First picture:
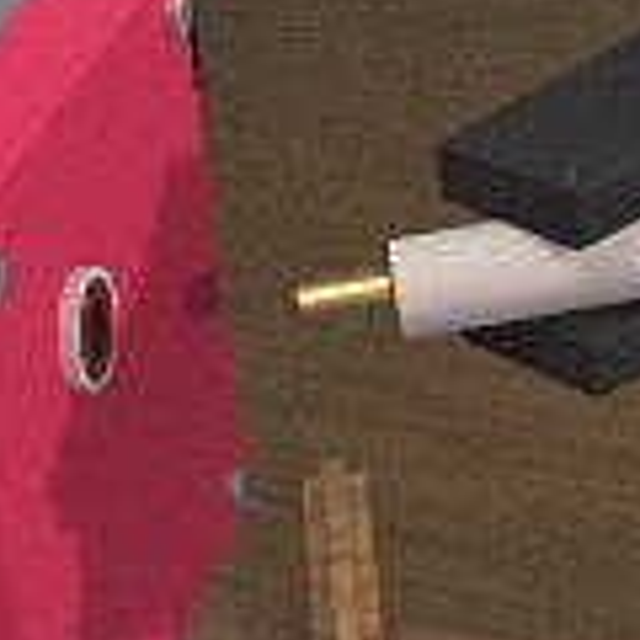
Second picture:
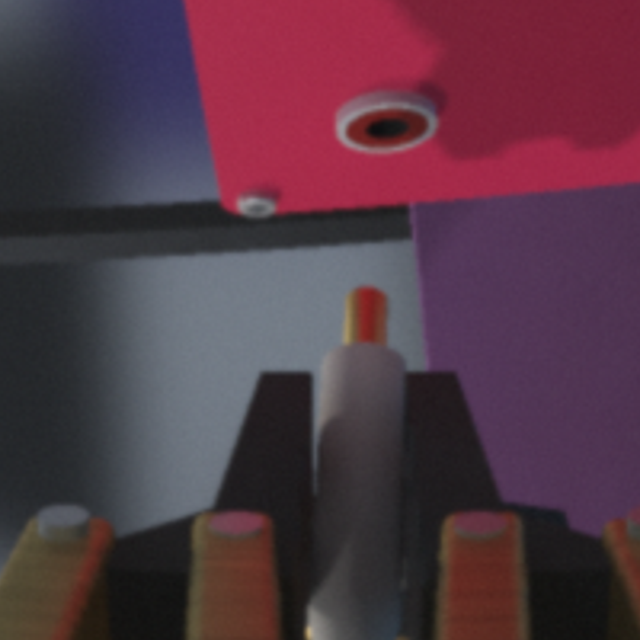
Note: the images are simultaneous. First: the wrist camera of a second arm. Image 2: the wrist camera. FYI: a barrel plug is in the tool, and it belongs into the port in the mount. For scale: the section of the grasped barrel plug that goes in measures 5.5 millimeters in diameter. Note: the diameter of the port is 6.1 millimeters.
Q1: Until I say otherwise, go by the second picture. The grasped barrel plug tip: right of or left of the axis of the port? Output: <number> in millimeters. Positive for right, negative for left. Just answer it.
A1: -5
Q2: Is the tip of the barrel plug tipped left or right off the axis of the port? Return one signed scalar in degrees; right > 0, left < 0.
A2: +6
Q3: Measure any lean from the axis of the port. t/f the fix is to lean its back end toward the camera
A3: false
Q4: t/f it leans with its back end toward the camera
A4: true
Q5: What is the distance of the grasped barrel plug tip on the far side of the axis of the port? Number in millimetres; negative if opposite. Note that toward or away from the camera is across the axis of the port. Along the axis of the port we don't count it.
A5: +1
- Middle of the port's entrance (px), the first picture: (97, 330)
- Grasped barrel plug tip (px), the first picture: (296, 308)
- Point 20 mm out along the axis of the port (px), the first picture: (271, 338)
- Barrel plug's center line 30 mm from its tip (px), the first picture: (577, 258)
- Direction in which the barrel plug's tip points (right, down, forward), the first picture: [-0.98, 0.16, 0.12]
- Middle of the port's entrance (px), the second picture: (387, 128)
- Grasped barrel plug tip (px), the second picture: (367, 294)
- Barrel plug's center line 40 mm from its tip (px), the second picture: (355, 574)
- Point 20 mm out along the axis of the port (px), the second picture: (401, 262)
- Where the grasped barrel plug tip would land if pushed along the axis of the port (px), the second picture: (352, 136)
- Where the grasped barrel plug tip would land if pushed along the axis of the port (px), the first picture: (86, 298)
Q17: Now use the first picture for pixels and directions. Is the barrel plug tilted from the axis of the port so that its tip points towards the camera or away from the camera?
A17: Towards
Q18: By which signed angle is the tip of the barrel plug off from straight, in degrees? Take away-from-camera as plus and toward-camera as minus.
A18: -8°
